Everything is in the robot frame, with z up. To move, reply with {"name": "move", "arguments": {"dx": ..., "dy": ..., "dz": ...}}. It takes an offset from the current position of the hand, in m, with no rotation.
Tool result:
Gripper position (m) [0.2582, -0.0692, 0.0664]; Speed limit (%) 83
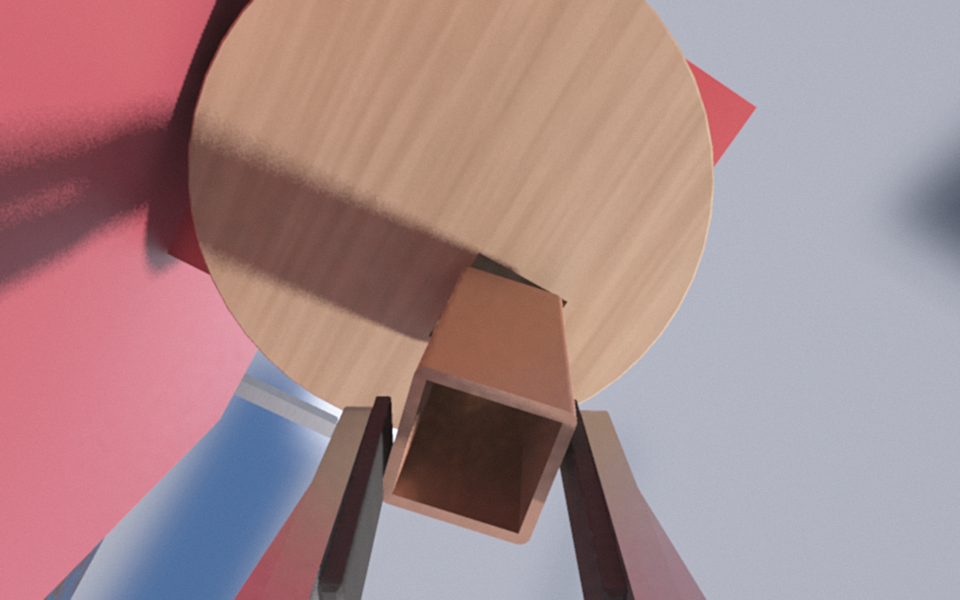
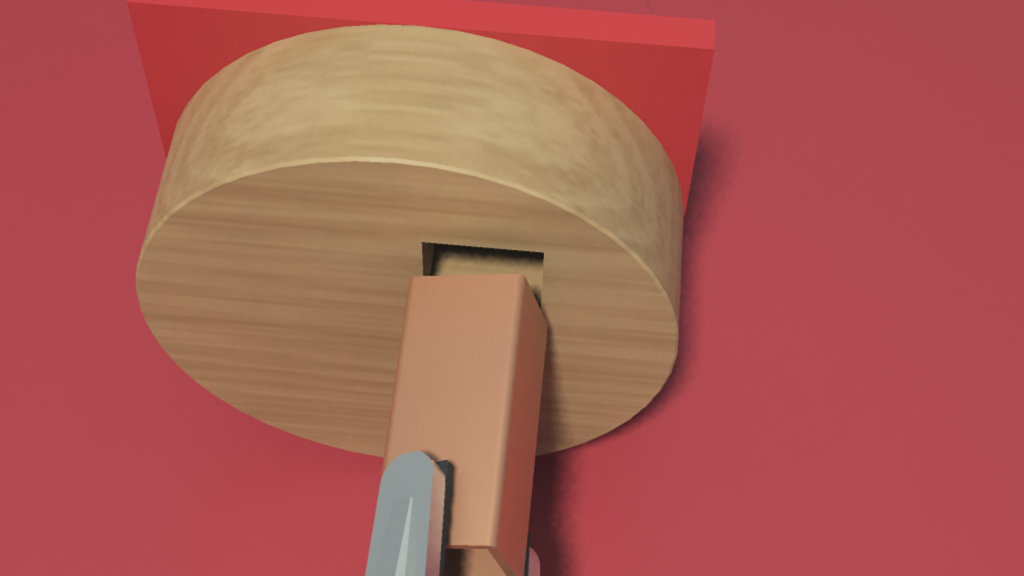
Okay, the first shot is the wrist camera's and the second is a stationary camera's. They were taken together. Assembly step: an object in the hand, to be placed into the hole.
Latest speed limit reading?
83%

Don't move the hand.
{"name": "move", "arguments": {"dx": 0.0000, "dy": 0.0000, "dz": 0.0000}}
